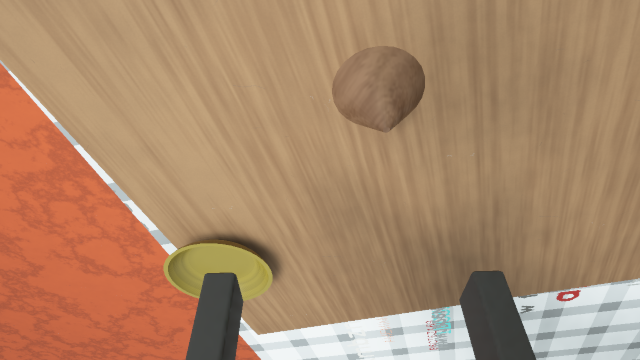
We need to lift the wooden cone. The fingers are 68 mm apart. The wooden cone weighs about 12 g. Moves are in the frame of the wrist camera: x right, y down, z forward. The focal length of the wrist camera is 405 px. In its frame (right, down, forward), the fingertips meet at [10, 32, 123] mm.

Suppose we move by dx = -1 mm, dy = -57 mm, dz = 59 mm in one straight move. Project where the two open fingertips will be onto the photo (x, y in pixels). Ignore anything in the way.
[264, 124] and [416, 123]

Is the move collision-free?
Yes
